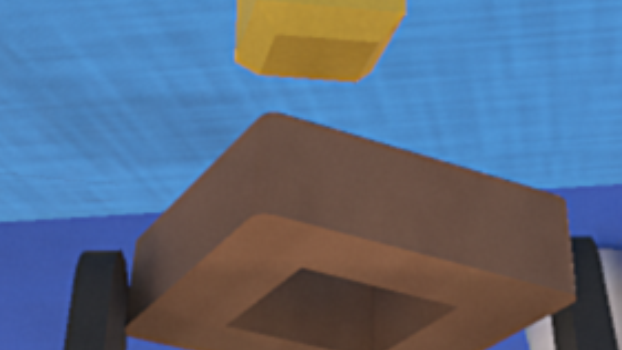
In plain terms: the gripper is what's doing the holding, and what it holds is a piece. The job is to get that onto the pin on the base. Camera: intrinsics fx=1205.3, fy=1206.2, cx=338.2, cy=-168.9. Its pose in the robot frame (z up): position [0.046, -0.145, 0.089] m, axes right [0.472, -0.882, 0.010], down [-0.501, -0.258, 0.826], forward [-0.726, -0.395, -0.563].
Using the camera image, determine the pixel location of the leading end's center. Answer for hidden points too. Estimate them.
(342, 220)
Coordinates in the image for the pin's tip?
(317, 59)
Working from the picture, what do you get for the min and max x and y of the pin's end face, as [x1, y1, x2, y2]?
[259, 34, 378, 82]
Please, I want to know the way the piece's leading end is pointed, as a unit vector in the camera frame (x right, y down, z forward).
[0.03, -0.74, 0.68]
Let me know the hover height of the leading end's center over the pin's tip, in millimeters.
13.6
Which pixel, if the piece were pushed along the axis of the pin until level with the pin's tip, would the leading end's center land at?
(340, 64)
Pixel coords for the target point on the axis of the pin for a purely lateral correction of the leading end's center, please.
(317, 216)
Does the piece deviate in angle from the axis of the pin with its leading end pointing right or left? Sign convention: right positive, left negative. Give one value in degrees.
3
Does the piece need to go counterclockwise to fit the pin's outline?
Yes
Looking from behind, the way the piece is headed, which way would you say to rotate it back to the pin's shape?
Counterclockwise.
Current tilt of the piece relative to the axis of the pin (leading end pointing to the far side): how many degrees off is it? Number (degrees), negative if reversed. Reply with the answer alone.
8
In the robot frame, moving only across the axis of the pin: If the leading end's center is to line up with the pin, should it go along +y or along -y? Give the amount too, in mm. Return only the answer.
2.3 mm +y
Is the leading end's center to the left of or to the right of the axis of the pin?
Right
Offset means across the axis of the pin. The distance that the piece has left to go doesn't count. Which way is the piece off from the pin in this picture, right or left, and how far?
Right, 2.1 mm
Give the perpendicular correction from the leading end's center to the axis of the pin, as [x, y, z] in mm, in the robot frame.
[0.0, 2.3, 0.0]
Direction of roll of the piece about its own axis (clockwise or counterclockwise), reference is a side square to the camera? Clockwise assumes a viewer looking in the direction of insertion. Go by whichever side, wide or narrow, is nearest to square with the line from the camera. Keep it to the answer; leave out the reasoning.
Clockwise
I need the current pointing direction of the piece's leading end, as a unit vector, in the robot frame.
[-0.11, -0.11, -0.99]
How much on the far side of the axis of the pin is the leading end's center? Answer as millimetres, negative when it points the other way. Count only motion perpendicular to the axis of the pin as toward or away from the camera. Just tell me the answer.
1.1
